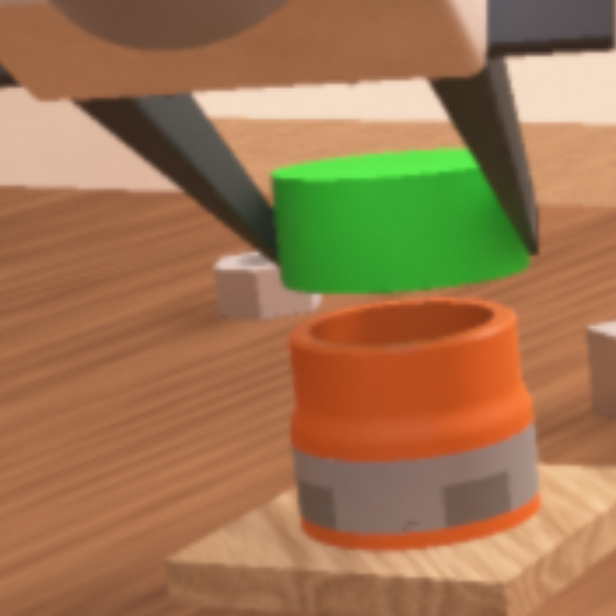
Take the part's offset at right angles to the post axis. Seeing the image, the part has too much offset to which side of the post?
The right

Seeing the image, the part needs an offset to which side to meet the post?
The left

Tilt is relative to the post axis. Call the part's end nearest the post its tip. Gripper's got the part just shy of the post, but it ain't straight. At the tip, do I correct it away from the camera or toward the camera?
Away

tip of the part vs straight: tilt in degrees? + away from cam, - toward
-3.3°
